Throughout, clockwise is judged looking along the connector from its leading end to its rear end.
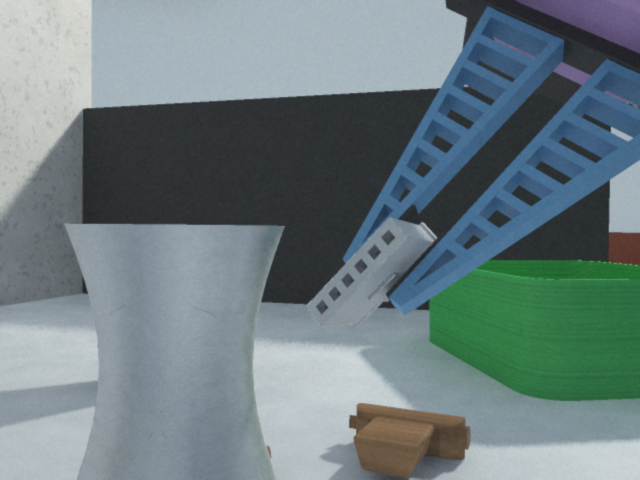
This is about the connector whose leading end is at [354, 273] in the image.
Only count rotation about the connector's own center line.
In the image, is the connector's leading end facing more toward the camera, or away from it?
toward
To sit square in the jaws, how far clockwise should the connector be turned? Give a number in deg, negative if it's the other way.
-11.5
